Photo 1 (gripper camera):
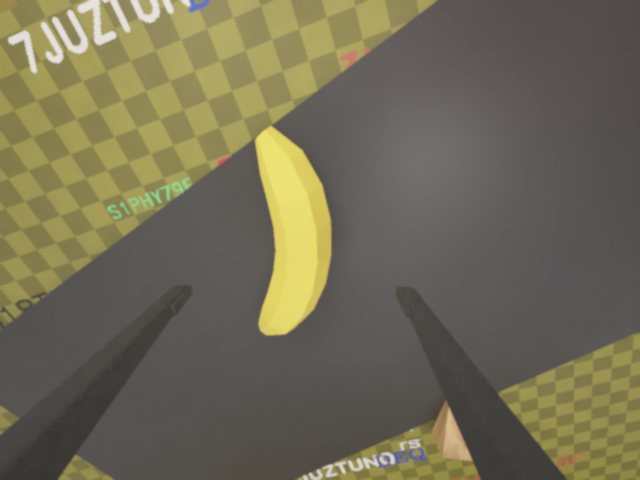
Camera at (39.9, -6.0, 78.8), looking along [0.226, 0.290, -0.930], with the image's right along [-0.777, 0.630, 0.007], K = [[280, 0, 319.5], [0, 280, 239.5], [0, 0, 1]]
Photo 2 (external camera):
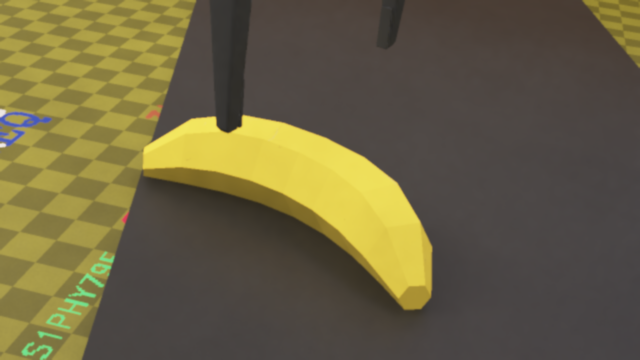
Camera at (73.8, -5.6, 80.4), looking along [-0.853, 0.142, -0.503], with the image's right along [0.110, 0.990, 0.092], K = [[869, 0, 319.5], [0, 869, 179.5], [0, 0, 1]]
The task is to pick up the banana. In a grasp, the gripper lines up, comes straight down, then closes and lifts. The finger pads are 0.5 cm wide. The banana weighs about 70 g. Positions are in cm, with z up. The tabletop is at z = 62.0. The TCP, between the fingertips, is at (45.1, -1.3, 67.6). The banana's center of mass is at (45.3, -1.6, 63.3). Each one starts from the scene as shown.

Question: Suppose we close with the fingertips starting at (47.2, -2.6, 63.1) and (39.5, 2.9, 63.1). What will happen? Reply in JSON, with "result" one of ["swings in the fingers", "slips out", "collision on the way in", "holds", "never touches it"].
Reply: {"result": "holds"}

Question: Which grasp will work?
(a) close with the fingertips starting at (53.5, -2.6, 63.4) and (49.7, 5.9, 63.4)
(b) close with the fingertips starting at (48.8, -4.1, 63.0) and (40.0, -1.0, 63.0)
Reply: (b)

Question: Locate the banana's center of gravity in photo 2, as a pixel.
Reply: (300, 185)

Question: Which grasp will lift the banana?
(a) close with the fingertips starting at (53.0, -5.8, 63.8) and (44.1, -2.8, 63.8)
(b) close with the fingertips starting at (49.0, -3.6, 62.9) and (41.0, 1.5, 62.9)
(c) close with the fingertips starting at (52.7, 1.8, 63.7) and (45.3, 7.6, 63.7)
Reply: (b)

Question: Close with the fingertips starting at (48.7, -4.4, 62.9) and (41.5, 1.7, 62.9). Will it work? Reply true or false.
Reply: true

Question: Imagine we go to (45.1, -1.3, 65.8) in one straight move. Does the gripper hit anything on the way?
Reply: No

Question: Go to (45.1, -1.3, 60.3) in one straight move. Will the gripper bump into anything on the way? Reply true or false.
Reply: true

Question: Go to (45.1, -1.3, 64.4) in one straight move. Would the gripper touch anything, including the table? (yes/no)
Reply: no
